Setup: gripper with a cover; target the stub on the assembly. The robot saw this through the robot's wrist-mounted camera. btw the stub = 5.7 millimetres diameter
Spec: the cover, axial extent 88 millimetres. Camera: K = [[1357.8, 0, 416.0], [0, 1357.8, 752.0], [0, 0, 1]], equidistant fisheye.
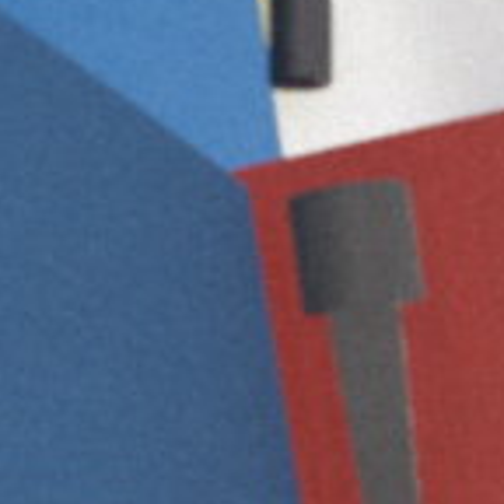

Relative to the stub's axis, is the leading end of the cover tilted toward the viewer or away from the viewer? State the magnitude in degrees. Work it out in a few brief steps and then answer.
If it were straight, the cover would be seen about 83° from end-on
It's seen about 83° from end-on
Its back end leans 83 - 83 = 0°
Answer: 0°
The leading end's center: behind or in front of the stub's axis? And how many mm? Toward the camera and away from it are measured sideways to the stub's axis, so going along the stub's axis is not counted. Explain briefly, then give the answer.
Leading end at (347, 190), stub at (301, 87)
Gap along the axis ≈ 9.6 mm
Pushed straight on, it lands at (344, 81)
Its miss has a component of 5.0 px toward the viewer
Scale that way ≈ 2.26 px/mm
Offset = 5.0 / 2.26 = 2.2 mm
Answer: in front, 2.2 mm
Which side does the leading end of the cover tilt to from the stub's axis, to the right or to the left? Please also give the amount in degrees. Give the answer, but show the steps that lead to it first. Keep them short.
Leading end at (347, 190)
20 mm back along its center line: (380, 421)
If it were straight, that would be at (353, 423)
The difference has a component of 27.2 px to the right
At about 11.83 px/mm, that's 27.2 / 11.83 = 2.3 mm
Its back end leans asin(2.3 / 20) = 7° that way, so its leading end points to the left
Answer: left, 7°
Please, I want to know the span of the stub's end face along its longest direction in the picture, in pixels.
56 px
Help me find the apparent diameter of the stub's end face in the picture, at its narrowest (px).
11 px
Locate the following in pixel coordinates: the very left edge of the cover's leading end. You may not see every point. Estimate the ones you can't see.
(286, 199)
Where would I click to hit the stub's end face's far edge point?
(302, 92)
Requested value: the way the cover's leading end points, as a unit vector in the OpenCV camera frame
[-0.14, -0.95, -0.28]
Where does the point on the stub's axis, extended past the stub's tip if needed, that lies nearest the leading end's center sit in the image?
(304, 194)
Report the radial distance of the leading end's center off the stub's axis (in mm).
4.2 mm
